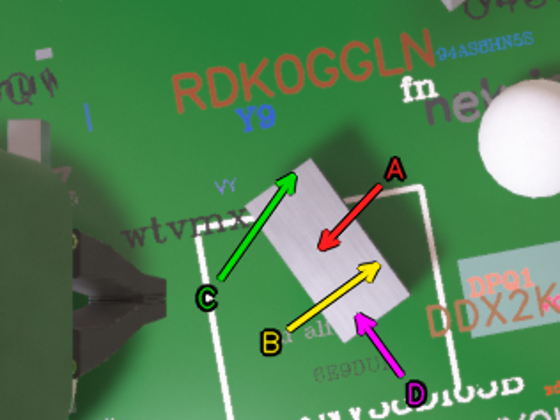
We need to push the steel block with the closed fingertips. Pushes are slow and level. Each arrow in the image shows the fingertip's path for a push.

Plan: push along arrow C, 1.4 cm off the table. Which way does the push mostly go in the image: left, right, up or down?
up

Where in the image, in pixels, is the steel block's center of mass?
(331, 251)

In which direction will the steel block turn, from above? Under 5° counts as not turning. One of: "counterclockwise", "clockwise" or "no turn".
clockwise
